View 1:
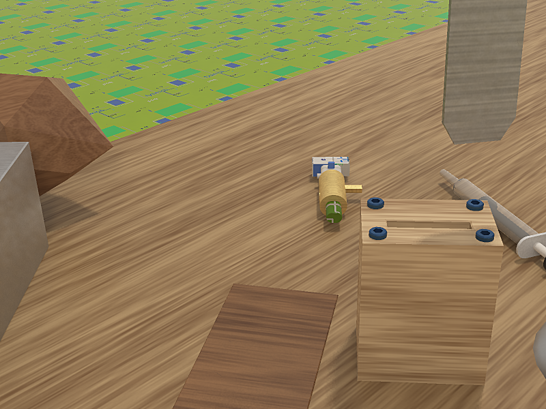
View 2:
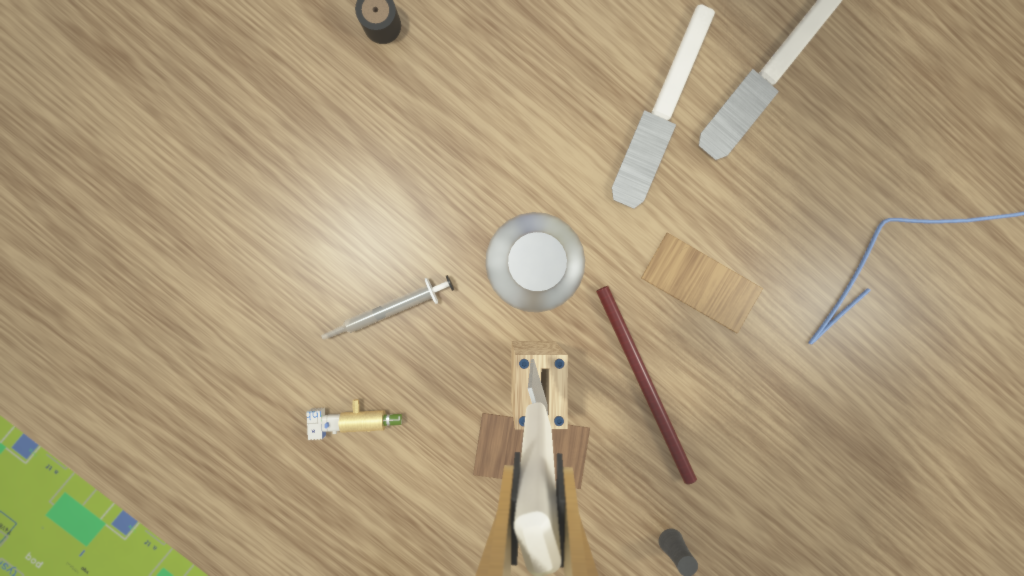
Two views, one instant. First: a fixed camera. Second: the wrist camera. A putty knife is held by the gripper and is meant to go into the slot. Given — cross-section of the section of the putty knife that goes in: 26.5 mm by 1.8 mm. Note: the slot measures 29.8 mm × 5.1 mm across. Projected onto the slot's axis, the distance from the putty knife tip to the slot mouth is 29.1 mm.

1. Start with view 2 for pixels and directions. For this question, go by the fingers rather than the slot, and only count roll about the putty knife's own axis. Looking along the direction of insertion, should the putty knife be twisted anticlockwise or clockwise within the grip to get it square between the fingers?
clockwise

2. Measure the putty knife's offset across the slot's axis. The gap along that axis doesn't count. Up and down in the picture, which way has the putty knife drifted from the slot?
Up

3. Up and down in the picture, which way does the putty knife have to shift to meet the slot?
Down

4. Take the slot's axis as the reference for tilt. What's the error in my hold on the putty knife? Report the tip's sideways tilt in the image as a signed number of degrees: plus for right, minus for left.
6°

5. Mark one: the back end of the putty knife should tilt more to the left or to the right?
right

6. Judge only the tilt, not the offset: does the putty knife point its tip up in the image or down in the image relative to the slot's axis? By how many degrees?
0 degrees

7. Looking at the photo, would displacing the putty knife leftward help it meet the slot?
No

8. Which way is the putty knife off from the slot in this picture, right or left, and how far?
Left, 7 mm

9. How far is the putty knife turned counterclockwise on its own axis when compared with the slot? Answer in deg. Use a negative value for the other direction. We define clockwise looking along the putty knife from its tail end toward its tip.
+17

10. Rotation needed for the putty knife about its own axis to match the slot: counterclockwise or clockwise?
Clockwise
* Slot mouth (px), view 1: (428, 224)
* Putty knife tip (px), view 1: (477, 142)
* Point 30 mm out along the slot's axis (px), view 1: (435, 147)
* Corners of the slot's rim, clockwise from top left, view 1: (386, 219), (470, 221), (472, 228), (387, 226)
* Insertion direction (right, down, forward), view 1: [0.02, 0.88, 0.47]
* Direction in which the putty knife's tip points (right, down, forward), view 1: [0.02, 0.93, 0.38]
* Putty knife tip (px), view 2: (539, 378)
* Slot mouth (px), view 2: (545, 391)
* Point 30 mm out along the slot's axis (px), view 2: (551, 405)
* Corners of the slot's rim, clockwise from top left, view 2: (541, 368), (549, 368), (548, 415), (540, 415)
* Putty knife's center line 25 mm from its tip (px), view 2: (538, 389)
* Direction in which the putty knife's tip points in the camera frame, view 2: [0.06, -0.04, 1.00]
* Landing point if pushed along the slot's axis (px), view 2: (534, 368)
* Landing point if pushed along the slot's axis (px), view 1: (468, 215)

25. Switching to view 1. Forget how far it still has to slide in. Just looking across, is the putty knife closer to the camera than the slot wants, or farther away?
farther away
